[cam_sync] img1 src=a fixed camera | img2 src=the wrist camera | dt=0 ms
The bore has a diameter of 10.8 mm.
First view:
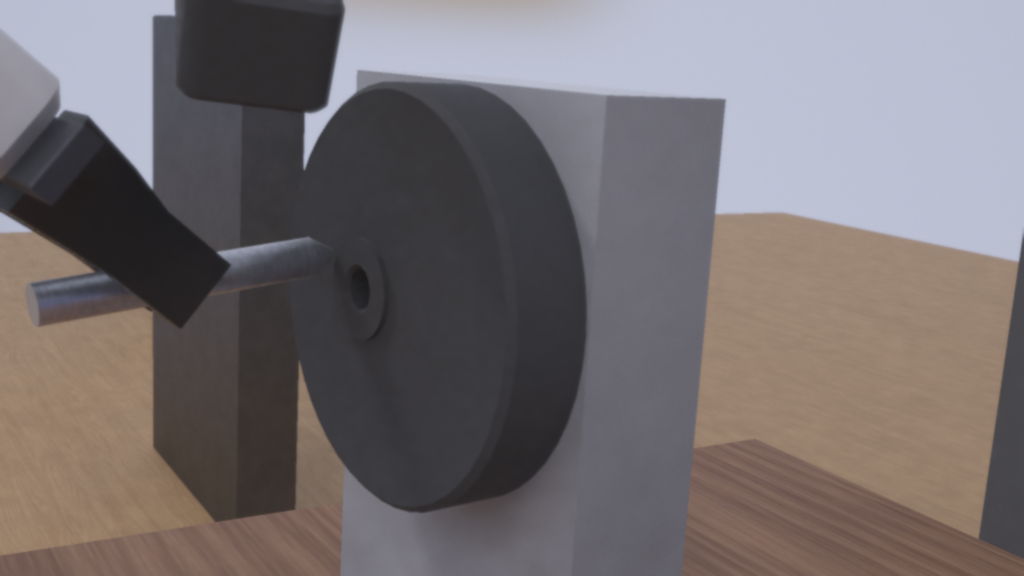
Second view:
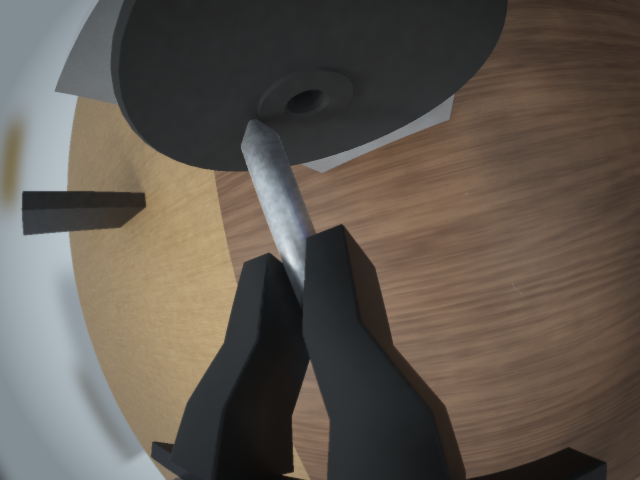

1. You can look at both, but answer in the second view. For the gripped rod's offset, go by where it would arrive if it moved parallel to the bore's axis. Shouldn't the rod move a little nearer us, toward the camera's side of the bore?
No
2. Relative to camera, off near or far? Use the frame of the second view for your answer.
Near
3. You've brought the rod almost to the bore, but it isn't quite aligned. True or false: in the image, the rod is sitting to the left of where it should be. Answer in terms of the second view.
True
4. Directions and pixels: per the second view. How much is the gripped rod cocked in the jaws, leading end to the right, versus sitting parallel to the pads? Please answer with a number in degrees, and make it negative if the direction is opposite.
+0.7
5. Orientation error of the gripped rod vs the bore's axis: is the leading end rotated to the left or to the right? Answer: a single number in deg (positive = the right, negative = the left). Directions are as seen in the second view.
-1.8
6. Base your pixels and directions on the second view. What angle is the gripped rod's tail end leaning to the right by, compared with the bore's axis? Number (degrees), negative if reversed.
+1.8
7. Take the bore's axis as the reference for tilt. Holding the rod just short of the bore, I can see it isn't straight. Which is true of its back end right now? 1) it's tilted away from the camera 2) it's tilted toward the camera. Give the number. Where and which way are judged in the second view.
1
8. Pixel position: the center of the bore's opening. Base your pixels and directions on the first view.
(357, 289)
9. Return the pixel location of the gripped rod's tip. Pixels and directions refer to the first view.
(331, 253)
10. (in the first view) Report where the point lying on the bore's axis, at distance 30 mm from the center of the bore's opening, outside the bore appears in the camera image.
(247, 298)
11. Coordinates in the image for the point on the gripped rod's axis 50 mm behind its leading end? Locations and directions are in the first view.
(144, 285)
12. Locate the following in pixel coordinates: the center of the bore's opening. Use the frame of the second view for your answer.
(307, 104)
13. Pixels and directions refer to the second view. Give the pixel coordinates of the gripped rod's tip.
(253, 121)
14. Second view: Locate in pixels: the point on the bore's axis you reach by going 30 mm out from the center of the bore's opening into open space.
(346, 206)
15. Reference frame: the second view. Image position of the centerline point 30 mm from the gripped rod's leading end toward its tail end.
(291, 227)
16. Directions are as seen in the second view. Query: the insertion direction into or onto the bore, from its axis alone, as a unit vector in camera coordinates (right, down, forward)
[-0.33, -0.94, 0.06]
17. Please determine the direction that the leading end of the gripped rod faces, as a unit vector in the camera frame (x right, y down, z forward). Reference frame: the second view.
[-0.36, -0.93, -0.04]
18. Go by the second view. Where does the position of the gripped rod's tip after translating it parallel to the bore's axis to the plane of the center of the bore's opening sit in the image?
(252, 121)
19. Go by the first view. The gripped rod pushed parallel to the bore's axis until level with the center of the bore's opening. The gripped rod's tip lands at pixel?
(332, 253)
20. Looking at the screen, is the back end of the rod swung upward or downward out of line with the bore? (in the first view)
downward
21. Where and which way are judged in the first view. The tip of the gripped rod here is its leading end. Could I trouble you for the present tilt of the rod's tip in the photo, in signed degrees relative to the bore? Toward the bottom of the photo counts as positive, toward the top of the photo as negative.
-5.7°
